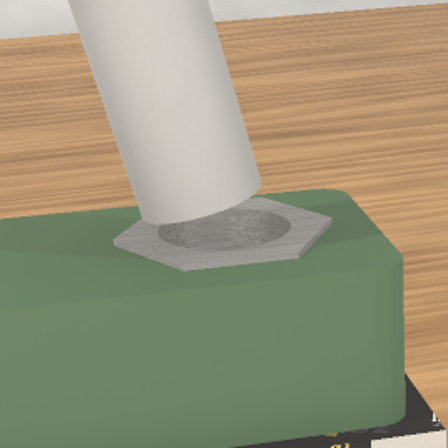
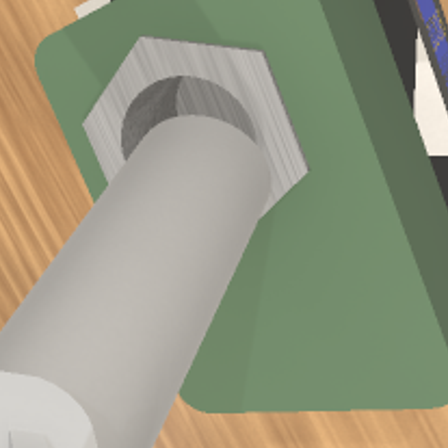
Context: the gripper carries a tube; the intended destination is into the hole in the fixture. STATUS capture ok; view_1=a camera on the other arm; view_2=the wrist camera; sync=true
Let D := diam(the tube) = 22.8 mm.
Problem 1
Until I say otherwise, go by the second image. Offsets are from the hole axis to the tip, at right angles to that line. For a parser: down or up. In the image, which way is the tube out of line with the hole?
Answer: down
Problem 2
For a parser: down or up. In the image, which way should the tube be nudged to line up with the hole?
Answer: up
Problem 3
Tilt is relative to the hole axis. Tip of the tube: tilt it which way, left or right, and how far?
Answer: 5° to the right
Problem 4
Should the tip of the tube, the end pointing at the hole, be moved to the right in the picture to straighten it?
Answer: Yes
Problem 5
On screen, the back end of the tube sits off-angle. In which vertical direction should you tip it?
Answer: Up
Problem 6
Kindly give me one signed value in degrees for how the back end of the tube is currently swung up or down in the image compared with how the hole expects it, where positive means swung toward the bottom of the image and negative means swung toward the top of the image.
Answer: +12°
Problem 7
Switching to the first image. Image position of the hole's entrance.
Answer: (224, 228)
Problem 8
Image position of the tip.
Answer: (201, 199)
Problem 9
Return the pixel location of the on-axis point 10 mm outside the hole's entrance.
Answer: (220, 176)
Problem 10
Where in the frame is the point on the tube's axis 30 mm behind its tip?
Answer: (150, 37)
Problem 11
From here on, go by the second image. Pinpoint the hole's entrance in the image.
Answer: (185, 145)
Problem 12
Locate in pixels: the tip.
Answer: (200, 175)
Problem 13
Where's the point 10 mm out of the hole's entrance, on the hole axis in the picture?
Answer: (162, 164)
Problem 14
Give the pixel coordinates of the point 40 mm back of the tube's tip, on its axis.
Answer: (103, 337)
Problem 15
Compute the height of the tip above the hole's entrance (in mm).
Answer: 7.3 mm
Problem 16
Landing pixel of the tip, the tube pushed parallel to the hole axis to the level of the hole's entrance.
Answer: (215, 161)
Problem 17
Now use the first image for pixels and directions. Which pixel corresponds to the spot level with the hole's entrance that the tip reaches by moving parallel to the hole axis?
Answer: (205, 237)
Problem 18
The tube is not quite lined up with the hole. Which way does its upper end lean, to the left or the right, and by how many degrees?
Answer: To the left, 13°
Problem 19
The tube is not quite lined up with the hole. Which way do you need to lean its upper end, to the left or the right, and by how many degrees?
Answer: To the right, 13°
